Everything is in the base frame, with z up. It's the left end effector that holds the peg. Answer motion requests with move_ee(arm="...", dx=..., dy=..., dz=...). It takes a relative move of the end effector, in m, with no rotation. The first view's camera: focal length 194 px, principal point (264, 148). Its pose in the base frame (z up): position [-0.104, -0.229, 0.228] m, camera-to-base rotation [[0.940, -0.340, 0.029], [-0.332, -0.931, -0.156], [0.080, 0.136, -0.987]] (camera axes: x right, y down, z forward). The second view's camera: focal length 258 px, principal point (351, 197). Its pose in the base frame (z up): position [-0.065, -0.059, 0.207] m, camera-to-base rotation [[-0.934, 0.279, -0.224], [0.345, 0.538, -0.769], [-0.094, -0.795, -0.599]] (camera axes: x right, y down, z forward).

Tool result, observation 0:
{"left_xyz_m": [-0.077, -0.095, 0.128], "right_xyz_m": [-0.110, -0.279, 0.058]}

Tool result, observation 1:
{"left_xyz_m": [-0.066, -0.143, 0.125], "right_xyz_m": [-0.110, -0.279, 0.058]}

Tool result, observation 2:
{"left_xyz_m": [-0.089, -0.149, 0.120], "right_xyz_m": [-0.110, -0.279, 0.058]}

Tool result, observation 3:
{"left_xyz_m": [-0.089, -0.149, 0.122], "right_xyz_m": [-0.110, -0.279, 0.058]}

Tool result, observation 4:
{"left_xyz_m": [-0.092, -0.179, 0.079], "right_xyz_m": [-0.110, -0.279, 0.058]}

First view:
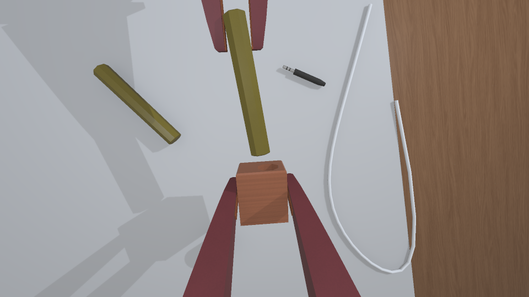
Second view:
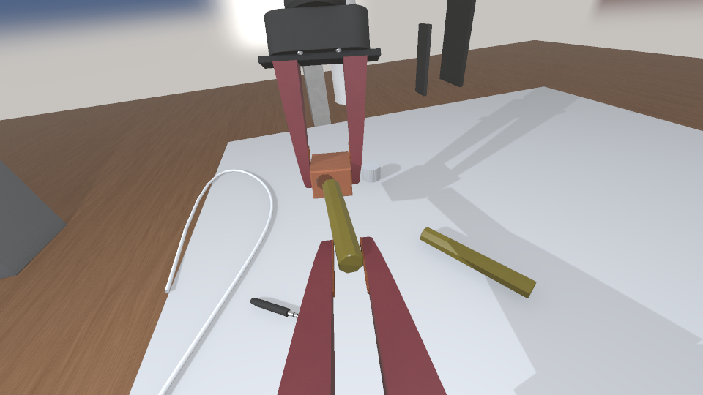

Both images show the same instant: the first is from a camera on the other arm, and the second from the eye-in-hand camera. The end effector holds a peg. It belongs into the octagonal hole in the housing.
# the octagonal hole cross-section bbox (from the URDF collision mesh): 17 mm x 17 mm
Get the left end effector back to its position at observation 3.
move_ee(arm="left", dx=0.003, dy=0.030, dz=0.043)
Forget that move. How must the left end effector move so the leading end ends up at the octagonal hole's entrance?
move_ee(arm="left", dx=0.002, dy=-0.013, dz=-0.003)
